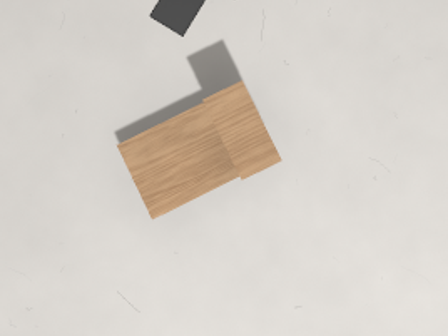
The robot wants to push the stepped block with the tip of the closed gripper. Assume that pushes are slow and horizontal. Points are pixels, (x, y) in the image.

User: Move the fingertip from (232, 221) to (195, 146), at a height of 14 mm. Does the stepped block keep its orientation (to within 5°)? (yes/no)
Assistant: no
